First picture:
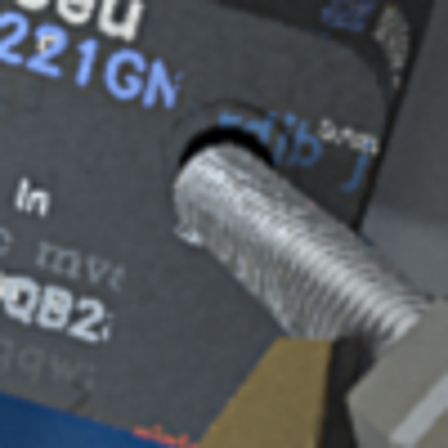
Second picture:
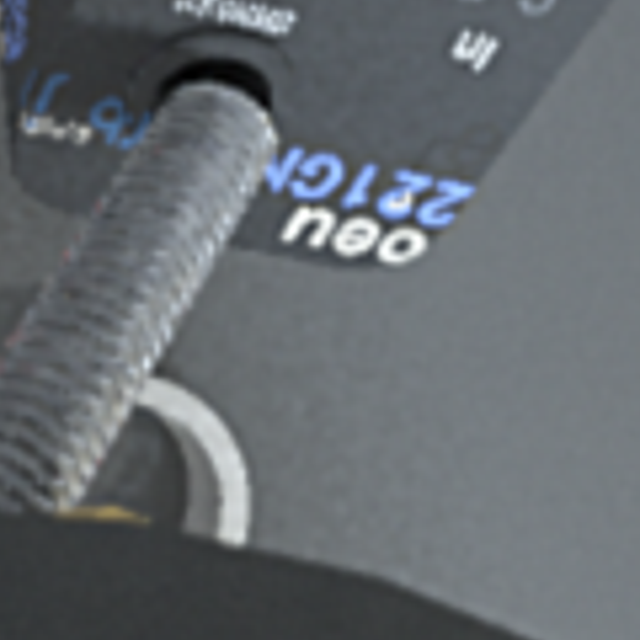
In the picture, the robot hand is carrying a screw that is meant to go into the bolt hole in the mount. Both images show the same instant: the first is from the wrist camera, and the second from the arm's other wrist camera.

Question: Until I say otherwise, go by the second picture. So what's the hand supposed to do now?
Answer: Tilt the screw's back end 27° to the right and 9° away from the viewer, pivoting on its leading end. Move the screw 0.1 cm away from the viewer. Then push it straight in.
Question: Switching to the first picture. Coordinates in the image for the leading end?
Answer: (220, 190)
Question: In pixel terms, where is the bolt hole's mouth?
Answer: (227, 171)
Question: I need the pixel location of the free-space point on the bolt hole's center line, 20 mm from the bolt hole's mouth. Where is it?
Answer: (194, 221)
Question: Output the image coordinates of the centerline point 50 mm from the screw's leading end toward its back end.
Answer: (390, 344)
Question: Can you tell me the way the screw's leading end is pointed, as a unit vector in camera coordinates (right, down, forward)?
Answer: [-0.45, -0.25, 0.86]
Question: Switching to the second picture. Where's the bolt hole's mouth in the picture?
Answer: (210, 105)
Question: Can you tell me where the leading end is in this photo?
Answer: (218, 130)
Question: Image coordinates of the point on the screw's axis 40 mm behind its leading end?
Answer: (48, 408)
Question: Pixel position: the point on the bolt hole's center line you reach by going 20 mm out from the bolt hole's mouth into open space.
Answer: (242, 245)
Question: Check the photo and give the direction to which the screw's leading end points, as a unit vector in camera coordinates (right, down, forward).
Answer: [0.48, -0.63, 0.62]
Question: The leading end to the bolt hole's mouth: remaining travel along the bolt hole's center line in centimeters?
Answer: 0.5 cm
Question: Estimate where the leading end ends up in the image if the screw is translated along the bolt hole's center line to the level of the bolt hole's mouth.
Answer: (211, 97)
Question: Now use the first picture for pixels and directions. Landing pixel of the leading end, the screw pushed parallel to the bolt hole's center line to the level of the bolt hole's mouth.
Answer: (228, 178)
